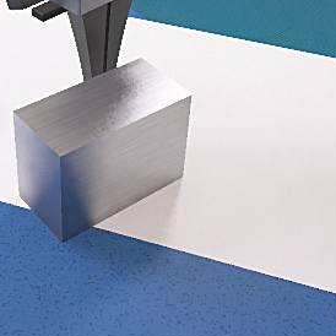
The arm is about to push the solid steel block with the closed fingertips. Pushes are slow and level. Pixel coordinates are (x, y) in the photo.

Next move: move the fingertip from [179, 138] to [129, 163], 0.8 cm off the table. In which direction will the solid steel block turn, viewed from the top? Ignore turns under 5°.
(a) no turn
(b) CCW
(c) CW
a
